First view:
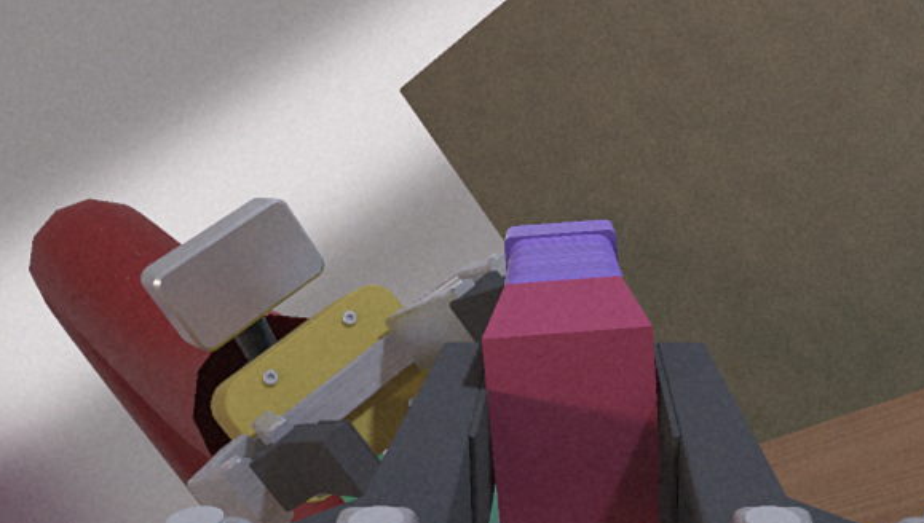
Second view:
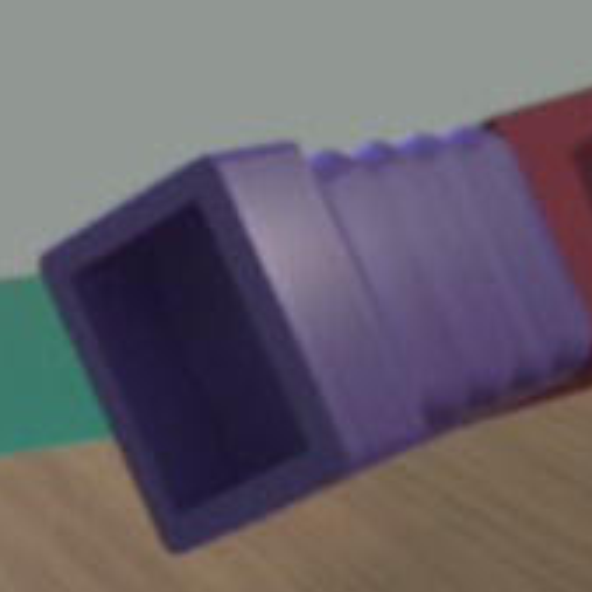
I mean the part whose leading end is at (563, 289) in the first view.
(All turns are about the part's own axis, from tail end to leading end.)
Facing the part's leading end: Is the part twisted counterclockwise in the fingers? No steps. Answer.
no
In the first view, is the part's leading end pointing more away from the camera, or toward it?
away
